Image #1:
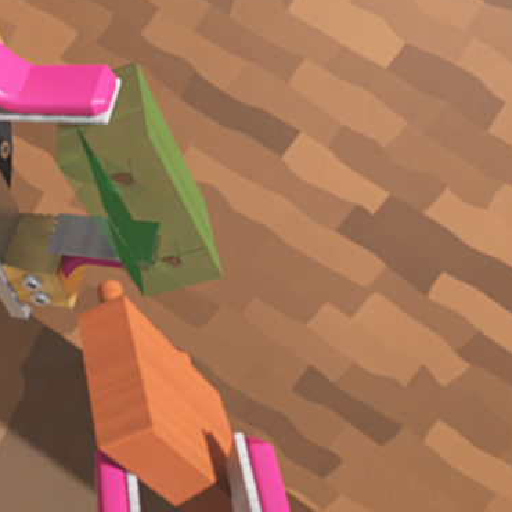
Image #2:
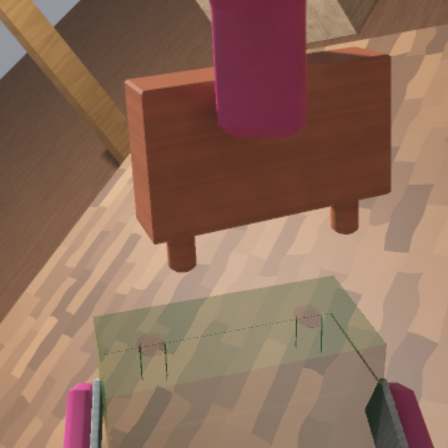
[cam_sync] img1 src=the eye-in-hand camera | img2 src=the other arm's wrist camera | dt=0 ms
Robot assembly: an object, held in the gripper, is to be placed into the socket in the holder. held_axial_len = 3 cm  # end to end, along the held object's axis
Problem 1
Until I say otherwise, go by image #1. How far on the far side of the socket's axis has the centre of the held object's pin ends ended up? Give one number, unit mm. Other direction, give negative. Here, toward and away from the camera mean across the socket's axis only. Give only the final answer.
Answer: 5.5

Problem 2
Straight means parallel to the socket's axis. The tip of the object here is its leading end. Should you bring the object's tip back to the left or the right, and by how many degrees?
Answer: The right, 6°

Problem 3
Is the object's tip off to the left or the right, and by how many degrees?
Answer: The left, 6°

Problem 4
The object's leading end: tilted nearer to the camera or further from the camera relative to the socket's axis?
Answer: Further

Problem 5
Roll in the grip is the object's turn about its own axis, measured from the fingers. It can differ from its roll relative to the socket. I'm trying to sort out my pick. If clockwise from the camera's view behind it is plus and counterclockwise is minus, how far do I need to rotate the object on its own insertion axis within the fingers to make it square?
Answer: 31°

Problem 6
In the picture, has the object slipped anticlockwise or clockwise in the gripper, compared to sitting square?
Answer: anticlockwise

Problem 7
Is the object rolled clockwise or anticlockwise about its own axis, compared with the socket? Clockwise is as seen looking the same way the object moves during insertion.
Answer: Anticlockwise

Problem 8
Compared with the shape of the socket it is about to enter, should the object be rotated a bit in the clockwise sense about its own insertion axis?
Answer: Yes
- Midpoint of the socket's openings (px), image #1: (146, 225)
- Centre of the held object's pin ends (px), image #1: (144, 322)
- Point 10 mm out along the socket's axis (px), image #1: (152, 265)
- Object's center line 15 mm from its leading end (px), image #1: (163, 397)
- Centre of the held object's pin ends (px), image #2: (266, 247)
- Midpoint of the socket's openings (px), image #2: (232, 329)
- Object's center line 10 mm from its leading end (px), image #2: (264, 189)
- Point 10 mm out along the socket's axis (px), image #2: (231, 282)
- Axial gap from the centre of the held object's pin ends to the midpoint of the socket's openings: 18.8 mm
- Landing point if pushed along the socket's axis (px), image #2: (266, 342)
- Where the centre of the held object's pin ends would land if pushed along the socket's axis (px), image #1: (134, 244)
